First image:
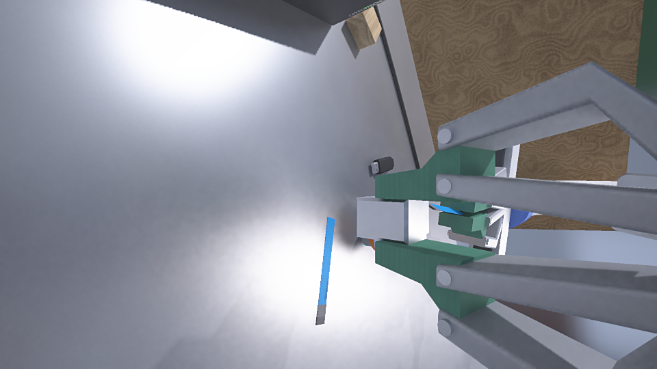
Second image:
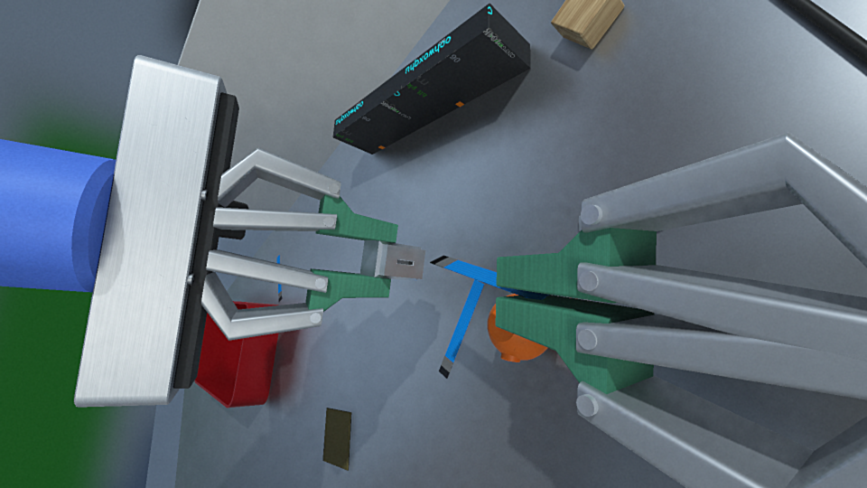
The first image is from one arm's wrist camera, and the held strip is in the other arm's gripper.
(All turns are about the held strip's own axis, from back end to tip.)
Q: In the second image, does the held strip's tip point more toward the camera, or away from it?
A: away
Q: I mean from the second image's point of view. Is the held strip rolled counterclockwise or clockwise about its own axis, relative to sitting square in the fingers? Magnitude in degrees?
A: 23° counterclockwise
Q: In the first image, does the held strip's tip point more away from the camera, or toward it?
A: toward
